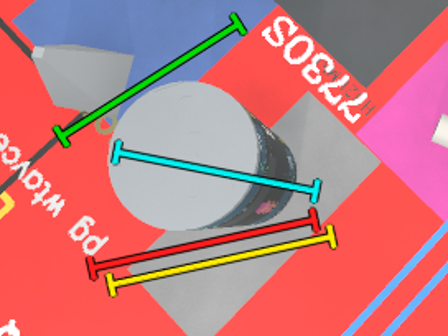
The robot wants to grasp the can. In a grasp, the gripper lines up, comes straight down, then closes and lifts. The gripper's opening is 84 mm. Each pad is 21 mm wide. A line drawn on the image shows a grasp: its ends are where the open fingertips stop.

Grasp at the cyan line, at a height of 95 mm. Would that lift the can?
Yes
